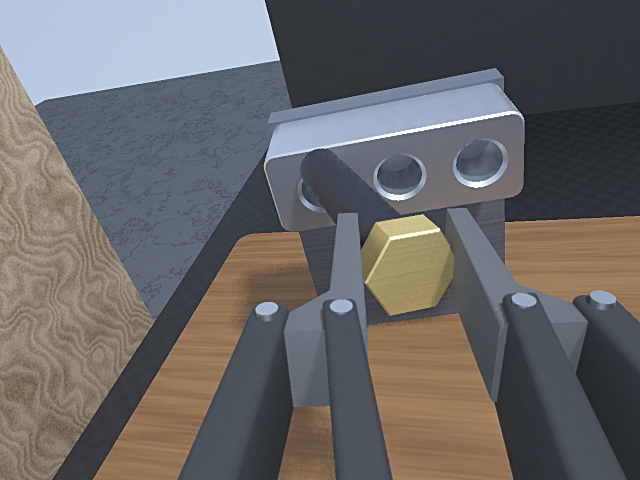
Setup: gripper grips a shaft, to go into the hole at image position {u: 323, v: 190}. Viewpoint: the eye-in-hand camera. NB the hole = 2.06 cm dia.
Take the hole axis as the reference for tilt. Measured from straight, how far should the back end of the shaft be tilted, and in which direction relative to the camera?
11°, away from the camera
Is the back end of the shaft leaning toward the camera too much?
Yes
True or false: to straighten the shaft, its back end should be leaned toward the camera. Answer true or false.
false
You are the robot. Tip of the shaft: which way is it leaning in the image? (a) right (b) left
b
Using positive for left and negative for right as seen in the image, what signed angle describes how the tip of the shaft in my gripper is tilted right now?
16°
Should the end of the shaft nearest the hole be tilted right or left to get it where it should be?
right
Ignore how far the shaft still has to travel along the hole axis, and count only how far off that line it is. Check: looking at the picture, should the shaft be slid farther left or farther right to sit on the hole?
Farther right
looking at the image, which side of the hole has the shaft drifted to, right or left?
left
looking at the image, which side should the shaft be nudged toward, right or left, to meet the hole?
right
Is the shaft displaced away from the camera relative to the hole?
No
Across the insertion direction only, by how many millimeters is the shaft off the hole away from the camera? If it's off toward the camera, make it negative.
-13.0 mm
